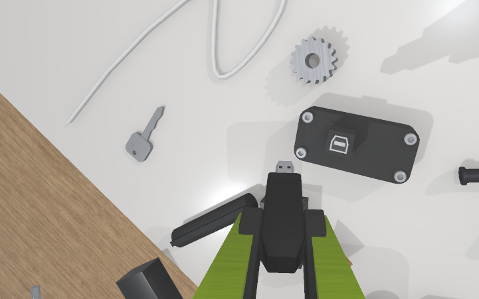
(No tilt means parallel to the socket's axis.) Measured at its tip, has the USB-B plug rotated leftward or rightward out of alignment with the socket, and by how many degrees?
Leftward, 15°

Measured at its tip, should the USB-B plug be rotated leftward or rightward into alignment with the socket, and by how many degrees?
Rightward, 15°

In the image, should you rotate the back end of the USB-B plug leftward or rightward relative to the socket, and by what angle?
Leftward, 15°

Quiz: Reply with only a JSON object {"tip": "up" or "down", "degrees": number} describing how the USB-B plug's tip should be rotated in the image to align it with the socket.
{"tip": "down", "degrees": 12}

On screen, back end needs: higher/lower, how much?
Higher, 12°

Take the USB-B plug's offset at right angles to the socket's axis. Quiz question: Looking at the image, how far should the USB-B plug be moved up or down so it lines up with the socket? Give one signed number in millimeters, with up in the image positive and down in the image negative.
+1.3 mm

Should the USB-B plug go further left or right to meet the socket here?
right
